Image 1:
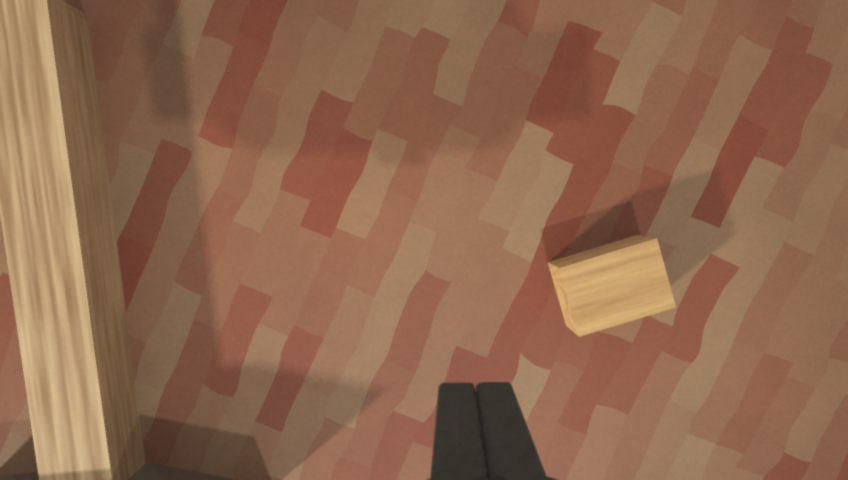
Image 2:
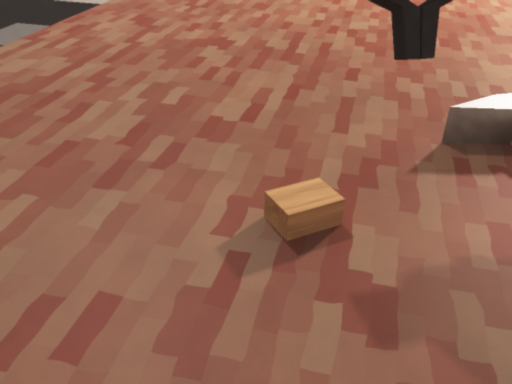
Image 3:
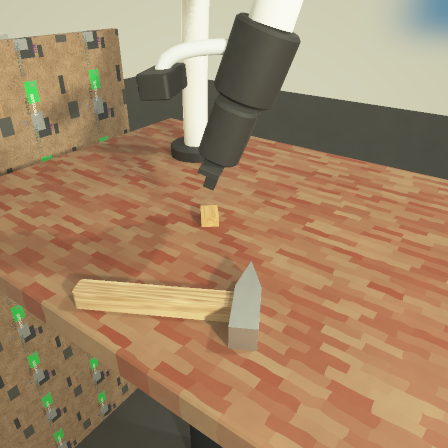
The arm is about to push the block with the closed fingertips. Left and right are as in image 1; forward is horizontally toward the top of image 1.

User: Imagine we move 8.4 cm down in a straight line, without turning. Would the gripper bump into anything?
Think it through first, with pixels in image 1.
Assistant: Path of the gripper's tip: (474, 408) to (449, 313)
Height above the table: 7.4 cm to -1.0 cm
After 7.2 cm, a finger hits the table at (455, 337).
Answer: Yes.
